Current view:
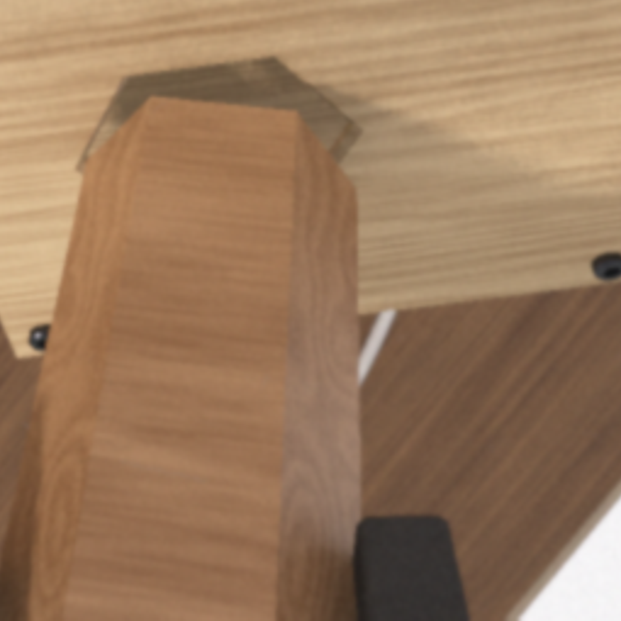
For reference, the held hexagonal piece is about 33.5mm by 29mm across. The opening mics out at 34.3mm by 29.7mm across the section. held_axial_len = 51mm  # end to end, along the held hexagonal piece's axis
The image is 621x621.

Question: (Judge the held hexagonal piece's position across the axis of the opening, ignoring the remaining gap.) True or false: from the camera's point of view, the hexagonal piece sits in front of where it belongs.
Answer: False

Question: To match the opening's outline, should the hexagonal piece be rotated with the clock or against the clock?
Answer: against

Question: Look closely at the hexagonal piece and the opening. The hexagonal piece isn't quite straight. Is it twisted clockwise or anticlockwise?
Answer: clockwise

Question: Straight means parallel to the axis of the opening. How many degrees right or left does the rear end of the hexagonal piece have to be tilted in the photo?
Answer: 9° right.

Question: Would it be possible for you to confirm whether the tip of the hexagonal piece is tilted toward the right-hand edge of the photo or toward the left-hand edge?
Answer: It is tilted toward the right-hand edge.

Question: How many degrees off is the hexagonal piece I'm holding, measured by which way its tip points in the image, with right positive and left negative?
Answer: 9°

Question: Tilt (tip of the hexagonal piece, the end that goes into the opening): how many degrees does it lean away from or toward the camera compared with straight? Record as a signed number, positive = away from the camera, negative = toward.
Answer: -3°
